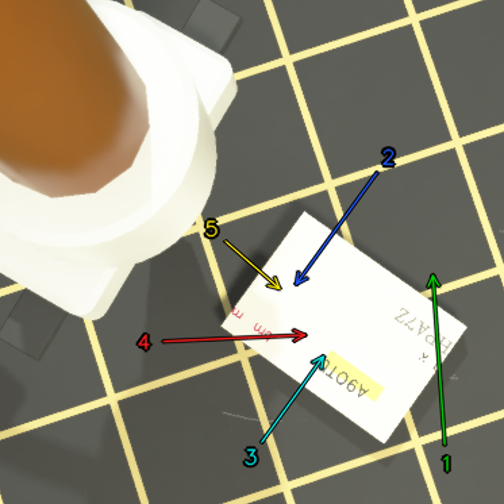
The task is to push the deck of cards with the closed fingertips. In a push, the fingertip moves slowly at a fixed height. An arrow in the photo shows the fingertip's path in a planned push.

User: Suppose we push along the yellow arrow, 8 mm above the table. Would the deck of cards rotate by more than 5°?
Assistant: No.
